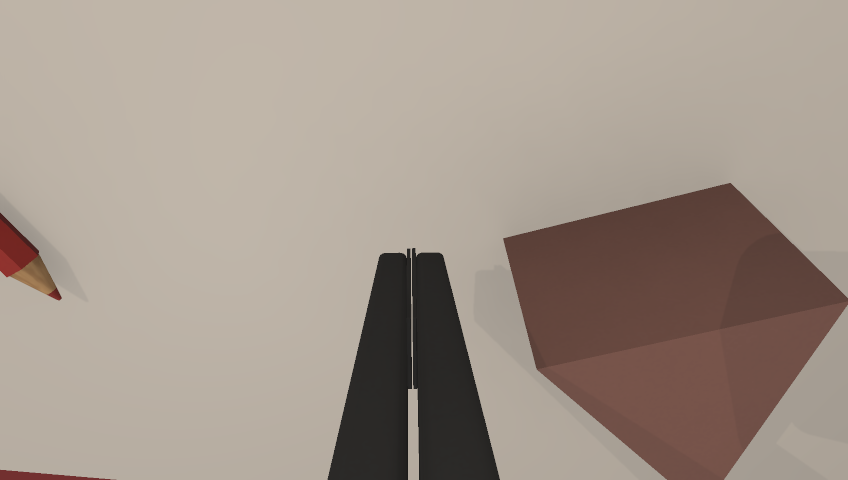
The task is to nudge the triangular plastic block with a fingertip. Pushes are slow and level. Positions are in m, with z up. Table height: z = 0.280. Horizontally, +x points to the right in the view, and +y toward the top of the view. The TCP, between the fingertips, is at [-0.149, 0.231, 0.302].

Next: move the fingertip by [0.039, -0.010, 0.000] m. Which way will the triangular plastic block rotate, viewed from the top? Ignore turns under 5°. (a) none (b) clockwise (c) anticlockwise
a

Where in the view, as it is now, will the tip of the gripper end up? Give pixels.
[617, 322]
